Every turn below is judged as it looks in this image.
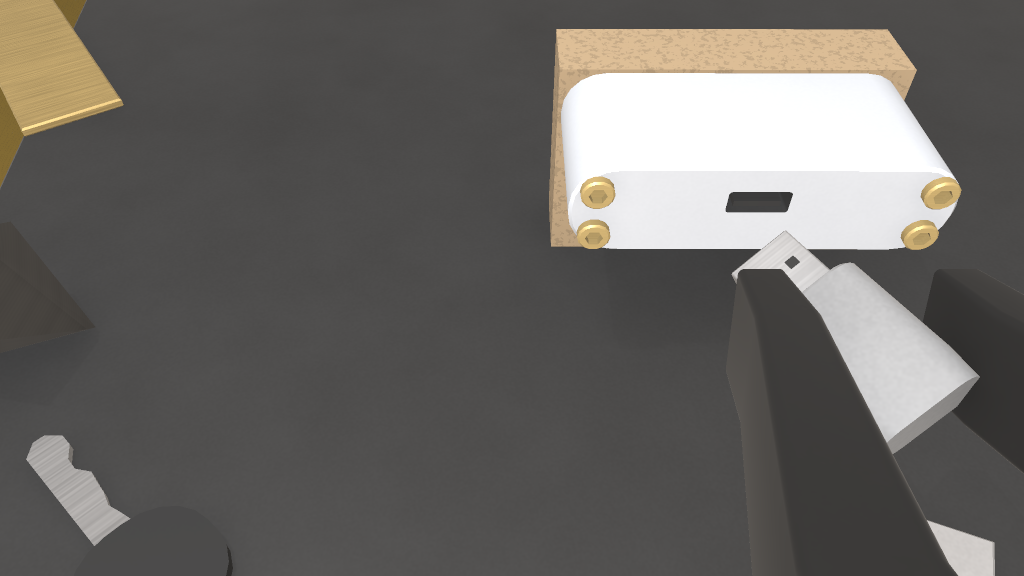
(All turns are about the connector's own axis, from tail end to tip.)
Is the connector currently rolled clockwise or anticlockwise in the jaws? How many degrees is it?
30.2 deg anticlockwise
